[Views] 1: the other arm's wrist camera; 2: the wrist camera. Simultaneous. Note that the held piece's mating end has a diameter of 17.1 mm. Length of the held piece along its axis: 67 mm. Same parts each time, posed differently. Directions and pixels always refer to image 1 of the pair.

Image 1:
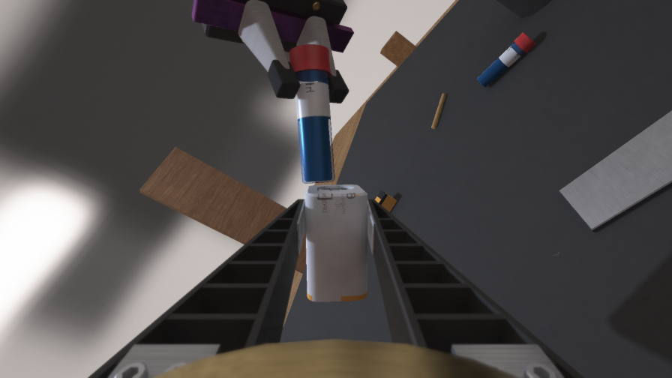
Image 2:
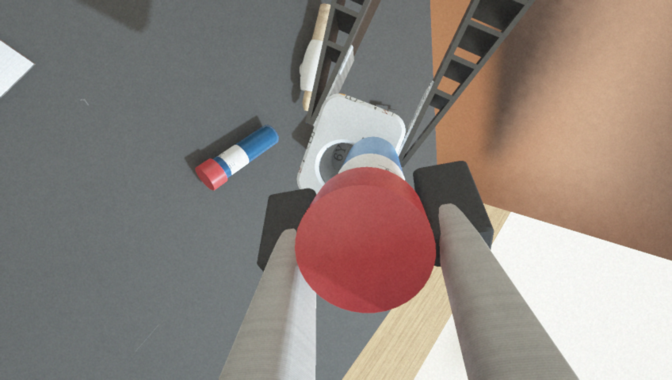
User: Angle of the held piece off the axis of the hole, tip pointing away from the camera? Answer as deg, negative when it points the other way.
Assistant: -5
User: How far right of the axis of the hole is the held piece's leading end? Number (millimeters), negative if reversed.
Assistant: -8.9

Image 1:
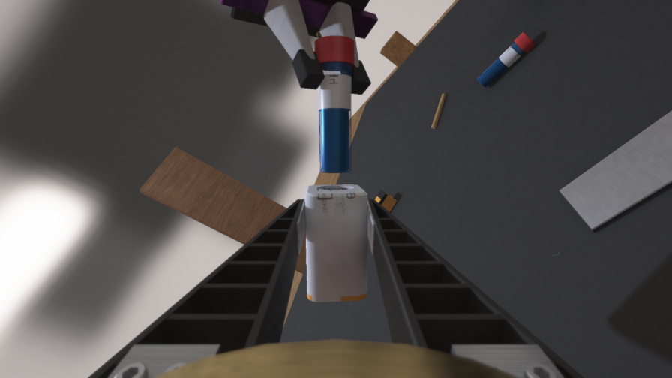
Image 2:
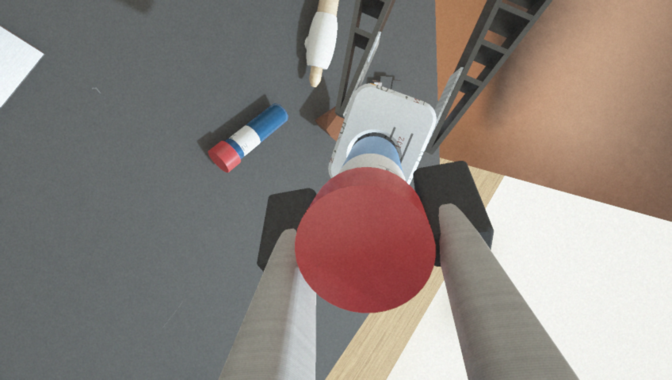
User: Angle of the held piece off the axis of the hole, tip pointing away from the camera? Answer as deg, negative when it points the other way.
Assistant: 0
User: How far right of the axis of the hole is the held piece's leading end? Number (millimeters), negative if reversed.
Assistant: 0.1

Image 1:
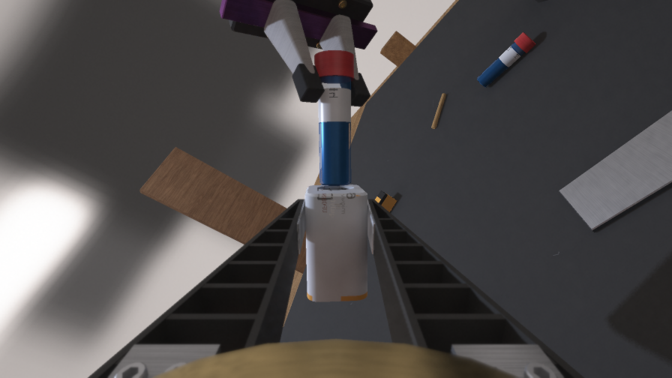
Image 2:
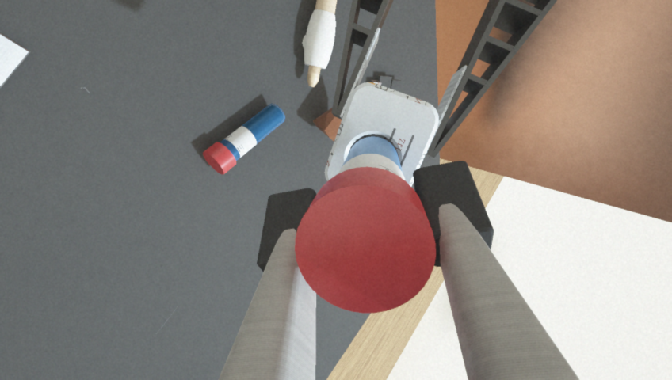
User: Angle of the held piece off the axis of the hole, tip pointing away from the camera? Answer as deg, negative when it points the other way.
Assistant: 0
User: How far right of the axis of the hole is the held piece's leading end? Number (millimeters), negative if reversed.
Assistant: -0.1

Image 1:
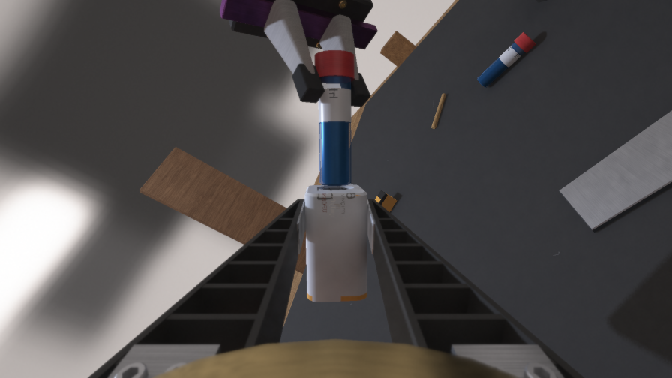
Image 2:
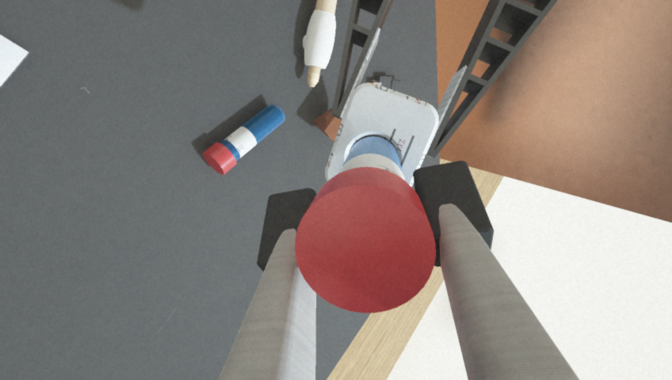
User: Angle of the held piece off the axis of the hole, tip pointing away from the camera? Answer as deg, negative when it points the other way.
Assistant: 0
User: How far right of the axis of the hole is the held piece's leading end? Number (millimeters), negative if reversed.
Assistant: 0.0

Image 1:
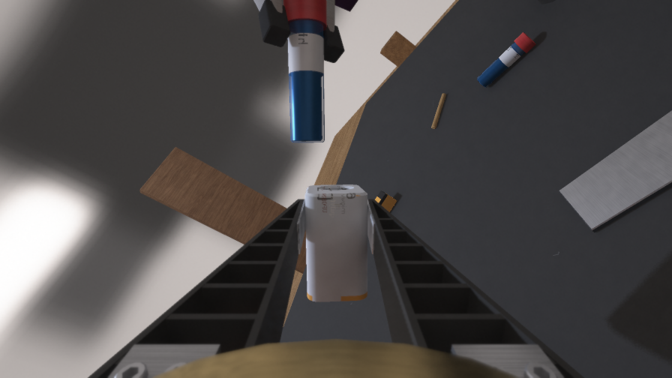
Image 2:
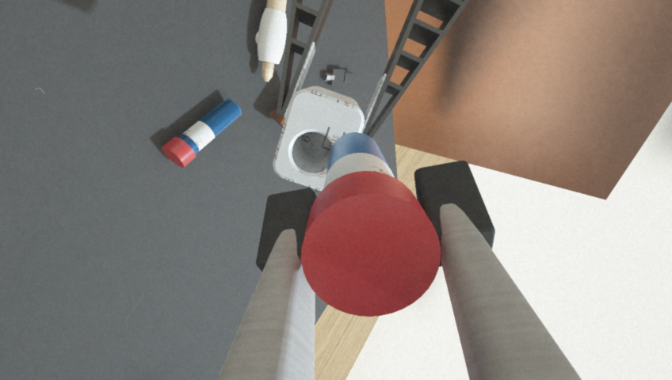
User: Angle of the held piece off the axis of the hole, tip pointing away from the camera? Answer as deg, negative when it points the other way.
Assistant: 0
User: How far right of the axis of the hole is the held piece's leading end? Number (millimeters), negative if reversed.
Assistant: -14.2
